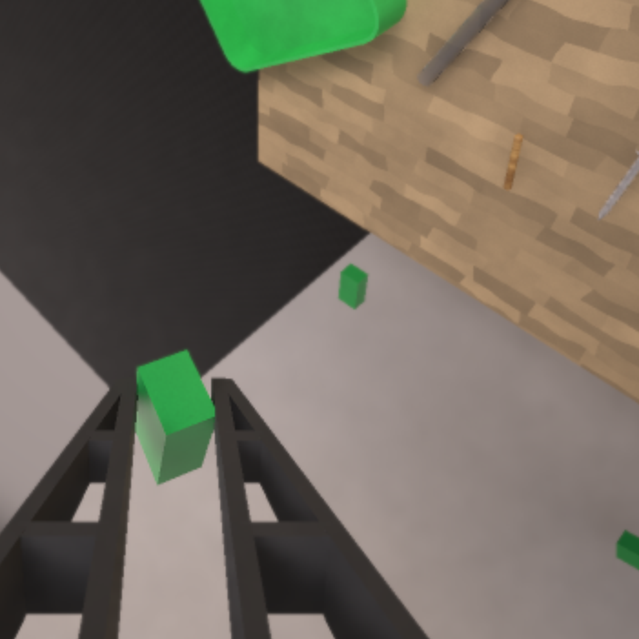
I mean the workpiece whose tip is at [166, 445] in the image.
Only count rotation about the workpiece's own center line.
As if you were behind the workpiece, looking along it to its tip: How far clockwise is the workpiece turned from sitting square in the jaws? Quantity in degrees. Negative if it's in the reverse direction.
-23
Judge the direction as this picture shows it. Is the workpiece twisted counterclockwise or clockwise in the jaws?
Counterclockwise
